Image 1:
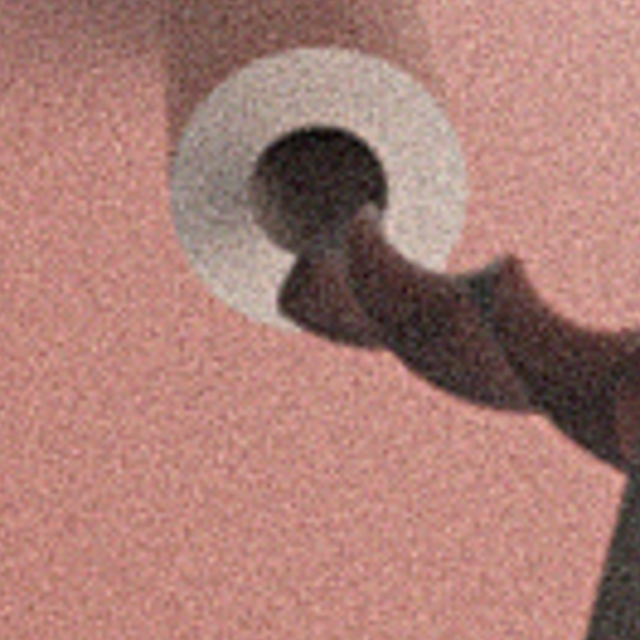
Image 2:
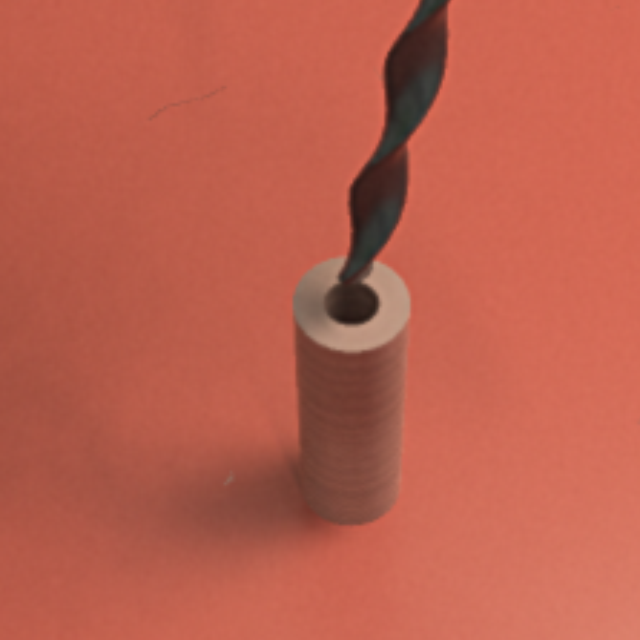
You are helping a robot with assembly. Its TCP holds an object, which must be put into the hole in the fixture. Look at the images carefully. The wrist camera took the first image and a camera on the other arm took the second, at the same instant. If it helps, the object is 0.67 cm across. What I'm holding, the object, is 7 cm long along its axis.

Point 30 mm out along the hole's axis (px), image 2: (352, 132)
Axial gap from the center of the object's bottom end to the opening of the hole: 7.3 mm
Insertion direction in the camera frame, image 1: [-0.01, -0.28, 0.96]
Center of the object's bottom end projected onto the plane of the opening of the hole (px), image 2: (355, 309)
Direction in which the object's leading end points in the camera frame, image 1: [-0.30, -0.07, 0.95]
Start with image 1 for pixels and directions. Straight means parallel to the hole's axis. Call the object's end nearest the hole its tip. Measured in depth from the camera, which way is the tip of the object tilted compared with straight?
Away from the camera
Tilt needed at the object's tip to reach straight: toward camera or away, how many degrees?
Toward, 9°
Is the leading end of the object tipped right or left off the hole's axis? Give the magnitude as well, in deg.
Left, 19°
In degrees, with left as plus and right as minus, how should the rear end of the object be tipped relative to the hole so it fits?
+19°
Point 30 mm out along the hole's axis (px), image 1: (357, 434)
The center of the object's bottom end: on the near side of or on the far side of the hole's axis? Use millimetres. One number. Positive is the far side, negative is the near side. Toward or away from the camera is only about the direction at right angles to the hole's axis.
+1.1
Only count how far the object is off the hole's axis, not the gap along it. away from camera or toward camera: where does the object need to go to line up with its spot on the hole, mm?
toward camera, 1.1 mm
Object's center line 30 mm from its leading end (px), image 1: (595, 368)
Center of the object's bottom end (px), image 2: (355, 272)
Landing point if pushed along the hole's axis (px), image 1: (321, 213)
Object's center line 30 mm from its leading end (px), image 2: (420, 46)
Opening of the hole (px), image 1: (318, 192)
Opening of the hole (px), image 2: (351, 303)
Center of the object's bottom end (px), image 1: (329, 265)
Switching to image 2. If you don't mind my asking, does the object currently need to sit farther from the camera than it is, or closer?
farther
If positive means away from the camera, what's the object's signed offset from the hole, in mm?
-1.0 mm
